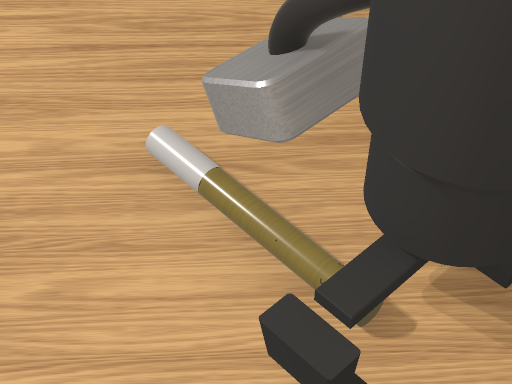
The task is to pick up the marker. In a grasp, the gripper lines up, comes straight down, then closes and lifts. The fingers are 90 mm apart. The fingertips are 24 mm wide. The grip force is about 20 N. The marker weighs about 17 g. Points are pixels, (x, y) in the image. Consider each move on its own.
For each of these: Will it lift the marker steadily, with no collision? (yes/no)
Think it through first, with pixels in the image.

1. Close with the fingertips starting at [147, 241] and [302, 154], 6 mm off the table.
Way in: clear.
The fingers overlap it by 10 mm from their tips.
Width at the pads: 16 mm
Once gripped, the pads press on it head-on.
Weight: about 17 g
Center of mass: [253, 216], 22 mm horizontally from the middle of where it's gripped
The pads can hold that.
Answer: yes

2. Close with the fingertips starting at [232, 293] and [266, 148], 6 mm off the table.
Way in: clear.
The fingers overlap it by 10 mm from their tips.
Width at the pads: 36 mm
Once gripped, the pads press on it head-on.
Weight: about 17 g
Center of mass: [253, 216], 2 mm horizontally from the middle of where it's gripped
The pads can hold that.
Answer: yes

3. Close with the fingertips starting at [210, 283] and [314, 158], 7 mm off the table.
Way in: clear.
The fingers overlap it by 10 mm from their tips.
Width at the pads: 20 mm
Once gripped, the pads press on it head-on.
Weight: about 17 g
Center of mass: [253, 216], 4 mm horizontally from the middle of where it's gripped
The pads can hold that.
Answer: yes

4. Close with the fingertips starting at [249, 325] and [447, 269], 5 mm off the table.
Way in: clear.
The fingers overlap it by 11 mm from their tips.
Width at the pads: 25 mm
Once gripped, the pads press on it head-on.
Weight: about 17 g
Center of mass: [253, 216], 58 mm horizontally from the middle of where it's gripped
The pads can hold that.
Answer: yes

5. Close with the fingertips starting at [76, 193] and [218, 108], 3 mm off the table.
Way in: clear.
The fingers overlap it by 14 mm from their tips.
Width at the pads: 15 mm
Once gripped, the pads press on it head-on.
Weight: about 17 g
Center of mass: [253, 216], 66 mm horizontally from the middle of where it's gripped
The pads can hold that.
Answer: yes

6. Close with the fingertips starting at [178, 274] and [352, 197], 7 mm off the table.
Way in: clear.
The fingers overlap it by 10 mm from their tips.
Width at the pads: 20 mm
Once gripped, the pads press on it head-on.
Weight: about 17 g
Center of mass: [253, 216], 12 mm horizontally from the middle of where it's gripped
The pads can hold that.
Answer: yes
